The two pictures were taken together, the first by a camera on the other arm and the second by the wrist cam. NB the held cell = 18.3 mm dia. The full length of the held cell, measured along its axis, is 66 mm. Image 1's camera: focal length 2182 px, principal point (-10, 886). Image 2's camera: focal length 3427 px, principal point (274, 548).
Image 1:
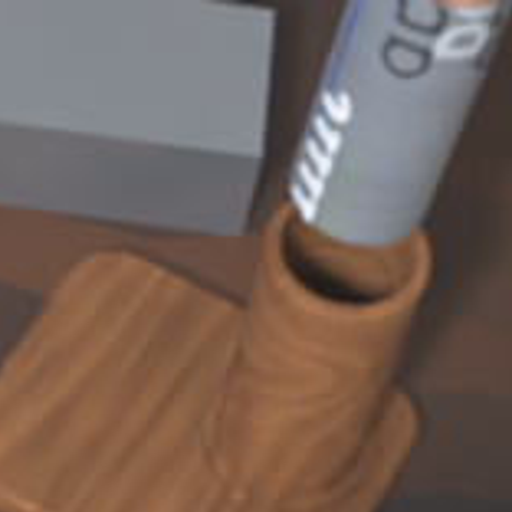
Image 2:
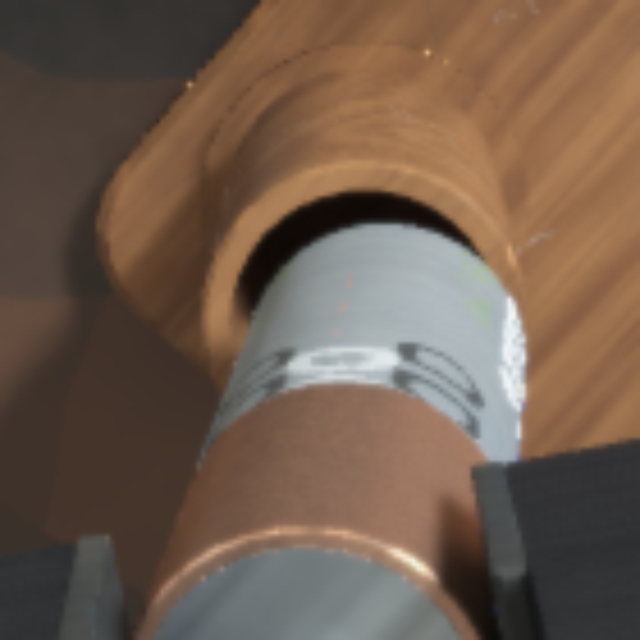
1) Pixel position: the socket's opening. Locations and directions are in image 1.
(348, 249)

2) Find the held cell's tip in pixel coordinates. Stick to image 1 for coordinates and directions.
(357, 192)

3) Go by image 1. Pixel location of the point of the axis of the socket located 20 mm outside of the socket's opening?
(382, 145)

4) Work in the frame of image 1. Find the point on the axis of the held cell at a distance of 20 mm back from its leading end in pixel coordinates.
(402, 75)

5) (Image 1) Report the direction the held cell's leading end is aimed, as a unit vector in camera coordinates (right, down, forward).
[-0.12, 0.43, 0.89]

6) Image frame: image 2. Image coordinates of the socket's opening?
(364, 323)

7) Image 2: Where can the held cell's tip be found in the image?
(386, 358)

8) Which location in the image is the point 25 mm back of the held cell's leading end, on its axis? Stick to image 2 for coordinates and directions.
(362, 468)

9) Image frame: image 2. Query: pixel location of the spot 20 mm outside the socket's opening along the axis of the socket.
(365, 392)

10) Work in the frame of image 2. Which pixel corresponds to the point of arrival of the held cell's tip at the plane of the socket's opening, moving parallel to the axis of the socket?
(385, 319)

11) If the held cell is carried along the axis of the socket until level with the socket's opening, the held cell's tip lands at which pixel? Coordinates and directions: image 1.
(338, 252)

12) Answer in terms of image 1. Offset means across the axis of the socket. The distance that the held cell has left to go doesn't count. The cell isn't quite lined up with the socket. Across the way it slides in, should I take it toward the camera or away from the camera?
away

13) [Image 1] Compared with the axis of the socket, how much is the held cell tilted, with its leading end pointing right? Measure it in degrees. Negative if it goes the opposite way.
-2

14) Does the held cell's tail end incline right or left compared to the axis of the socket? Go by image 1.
right

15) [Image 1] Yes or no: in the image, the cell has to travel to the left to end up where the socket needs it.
No

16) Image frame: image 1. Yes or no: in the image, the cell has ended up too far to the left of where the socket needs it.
Yes

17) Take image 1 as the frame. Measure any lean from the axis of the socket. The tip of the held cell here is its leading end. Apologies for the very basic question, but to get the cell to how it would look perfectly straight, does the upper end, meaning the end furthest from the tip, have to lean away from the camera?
No

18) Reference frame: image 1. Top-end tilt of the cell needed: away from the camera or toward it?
The top end needs tilting 3° toward the camera.
